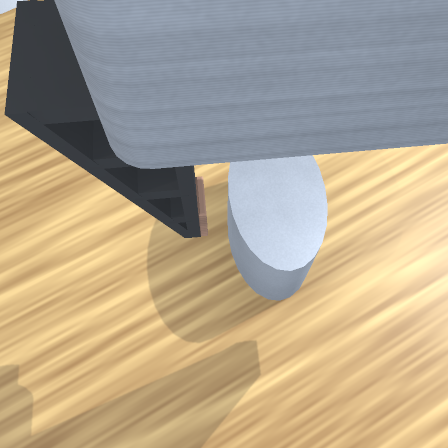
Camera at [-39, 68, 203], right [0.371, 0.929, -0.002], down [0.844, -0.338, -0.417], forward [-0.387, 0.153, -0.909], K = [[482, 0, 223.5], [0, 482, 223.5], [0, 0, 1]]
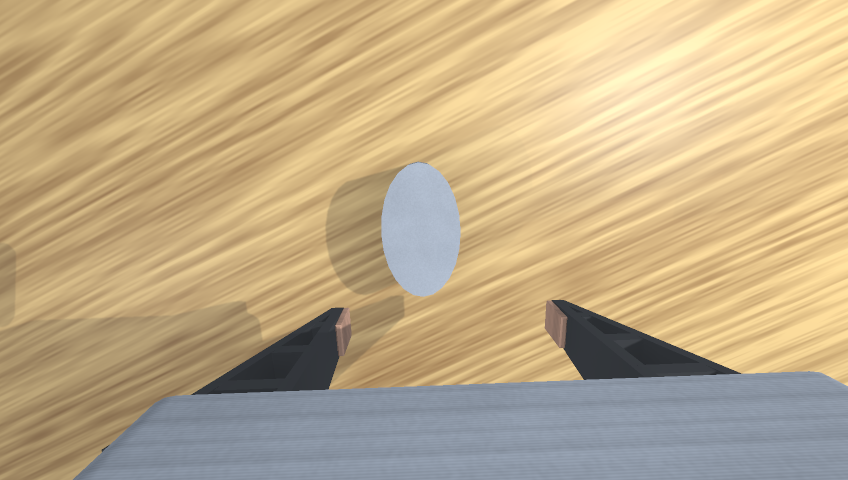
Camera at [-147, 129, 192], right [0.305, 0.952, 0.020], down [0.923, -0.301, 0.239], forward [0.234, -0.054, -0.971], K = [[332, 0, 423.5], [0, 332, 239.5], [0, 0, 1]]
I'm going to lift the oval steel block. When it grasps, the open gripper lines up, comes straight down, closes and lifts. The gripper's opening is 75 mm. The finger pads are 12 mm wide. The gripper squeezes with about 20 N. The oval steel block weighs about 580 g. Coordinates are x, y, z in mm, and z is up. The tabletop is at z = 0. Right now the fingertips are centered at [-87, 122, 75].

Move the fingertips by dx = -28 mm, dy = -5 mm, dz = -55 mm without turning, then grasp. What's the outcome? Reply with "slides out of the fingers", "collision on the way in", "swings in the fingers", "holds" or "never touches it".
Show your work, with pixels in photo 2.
Open fingertips: [343, 228] and [485, 224]
Their height above the table: 20 mm
Way in: clear.
The fingers overlap it by 19 mm from their tips.
Width at the pads: 37 mm
Once gripped, the pads press on it head-on.
Weight: about 580 g
Center of mass: [420, 224], 1 mm horizontally from the middle of where it's gripped
The pads can hold that.
Answer: holds

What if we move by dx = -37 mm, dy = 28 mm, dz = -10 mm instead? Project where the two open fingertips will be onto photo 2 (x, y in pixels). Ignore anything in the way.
[391, 203] and [586, 197]

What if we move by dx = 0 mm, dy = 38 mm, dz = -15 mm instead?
[443, 278] and [619, 272]

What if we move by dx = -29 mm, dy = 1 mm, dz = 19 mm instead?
[308, 266] and [550, 258]
